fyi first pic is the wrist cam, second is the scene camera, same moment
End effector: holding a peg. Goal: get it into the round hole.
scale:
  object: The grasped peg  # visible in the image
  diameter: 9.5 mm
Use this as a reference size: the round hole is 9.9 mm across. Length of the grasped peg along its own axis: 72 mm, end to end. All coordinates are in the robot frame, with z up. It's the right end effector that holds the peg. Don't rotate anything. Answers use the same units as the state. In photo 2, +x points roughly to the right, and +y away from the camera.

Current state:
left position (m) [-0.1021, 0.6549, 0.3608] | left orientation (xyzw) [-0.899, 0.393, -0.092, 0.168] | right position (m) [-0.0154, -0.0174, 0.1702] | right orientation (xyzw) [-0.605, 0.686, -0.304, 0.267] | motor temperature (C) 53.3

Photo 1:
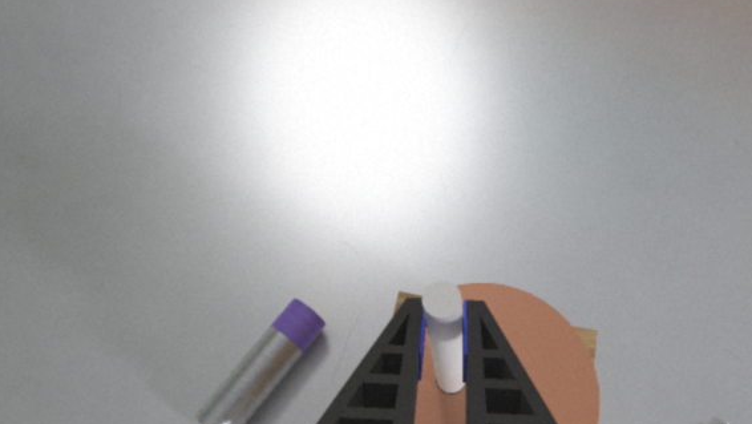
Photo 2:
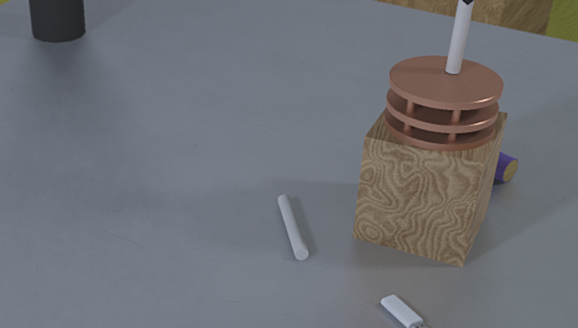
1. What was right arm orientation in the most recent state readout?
[-0.605, 0.686, -0.304, 0.267]
